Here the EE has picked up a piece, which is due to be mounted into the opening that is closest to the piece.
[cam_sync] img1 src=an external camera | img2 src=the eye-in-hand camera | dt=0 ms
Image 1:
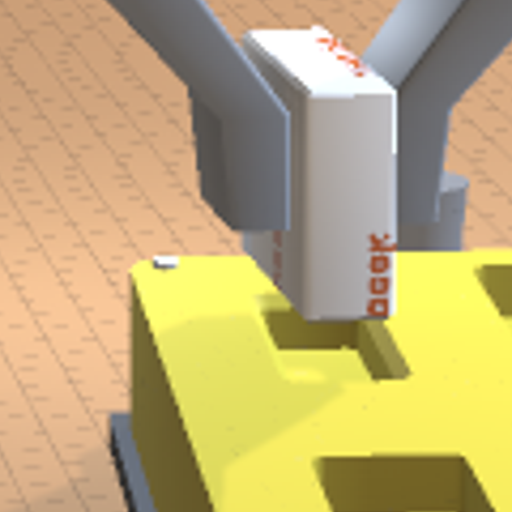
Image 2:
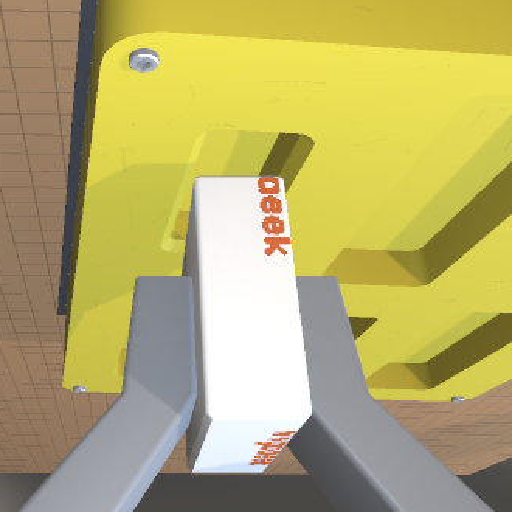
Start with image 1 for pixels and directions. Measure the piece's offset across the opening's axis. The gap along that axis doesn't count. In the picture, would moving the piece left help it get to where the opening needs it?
No
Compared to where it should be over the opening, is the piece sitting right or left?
left
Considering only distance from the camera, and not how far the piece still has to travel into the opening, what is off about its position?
It is too far from the camera
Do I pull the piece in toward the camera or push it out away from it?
Pull it in toward the camera, 2.1 mm.
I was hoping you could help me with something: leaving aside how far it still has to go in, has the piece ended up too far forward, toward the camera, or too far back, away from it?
back
